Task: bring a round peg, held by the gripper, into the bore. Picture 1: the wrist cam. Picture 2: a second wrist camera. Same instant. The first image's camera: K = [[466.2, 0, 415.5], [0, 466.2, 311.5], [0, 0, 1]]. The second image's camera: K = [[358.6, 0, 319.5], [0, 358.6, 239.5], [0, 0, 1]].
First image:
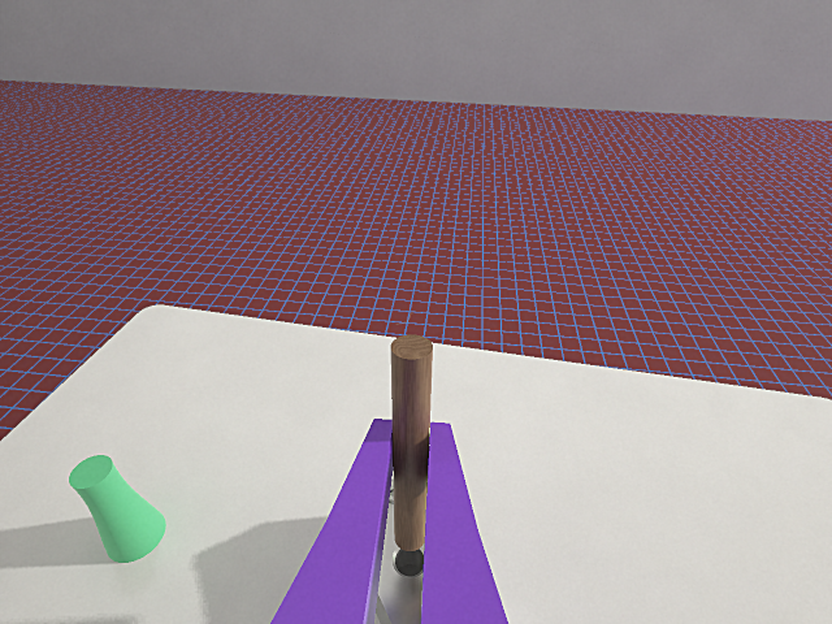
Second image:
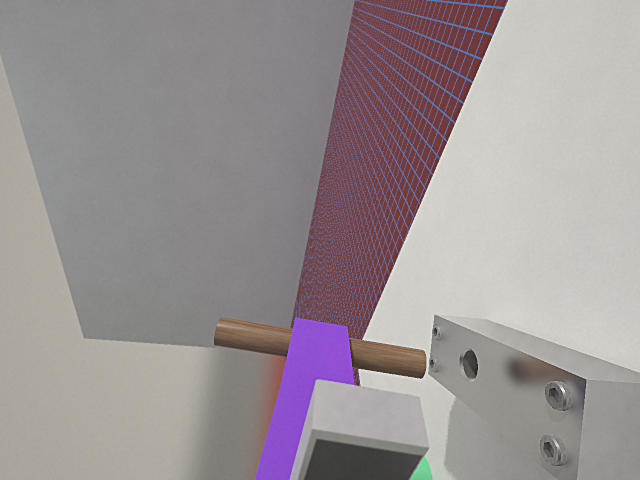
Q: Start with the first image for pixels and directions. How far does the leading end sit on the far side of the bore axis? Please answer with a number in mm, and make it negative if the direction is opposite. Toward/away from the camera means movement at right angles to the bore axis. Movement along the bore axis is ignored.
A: -1.1
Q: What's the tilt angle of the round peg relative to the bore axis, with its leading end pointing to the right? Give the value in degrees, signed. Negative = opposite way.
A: 0
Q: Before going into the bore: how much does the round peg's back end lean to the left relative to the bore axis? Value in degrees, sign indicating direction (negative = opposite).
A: 0
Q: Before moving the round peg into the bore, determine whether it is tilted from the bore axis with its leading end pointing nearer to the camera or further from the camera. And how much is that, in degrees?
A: Nearer, 7°
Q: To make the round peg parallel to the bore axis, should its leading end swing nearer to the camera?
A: No
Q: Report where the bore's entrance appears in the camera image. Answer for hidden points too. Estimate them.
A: (409, 559)
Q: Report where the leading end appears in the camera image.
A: (410, 536)
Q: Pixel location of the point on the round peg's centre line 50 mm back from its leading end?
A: (411, 390)
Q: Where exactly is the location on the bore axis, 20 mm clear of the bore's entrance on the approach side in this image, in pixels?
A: (410, 523)
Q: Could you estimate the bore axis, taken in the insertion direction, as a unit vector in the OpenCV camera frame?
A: [-0.02, 0.79, 0.62]
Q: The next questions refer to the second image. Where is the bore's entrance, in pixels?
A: (468, 364)
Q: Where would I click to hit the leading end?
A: (421, 364)
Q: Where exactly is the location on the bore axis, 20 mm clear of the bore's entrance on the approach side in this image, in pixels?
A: (406, 360)
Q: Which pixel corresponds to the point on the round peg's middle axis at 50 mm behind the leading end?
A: (255, 337)
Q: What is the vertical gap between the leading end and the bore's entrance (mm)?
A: 15.5 mm
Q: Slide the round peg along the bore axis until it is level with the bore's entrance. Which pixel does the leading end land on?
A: (469, 367)
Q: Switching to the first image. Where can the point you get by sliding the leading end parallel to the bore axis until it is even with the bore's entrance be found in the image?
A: (409, 563)
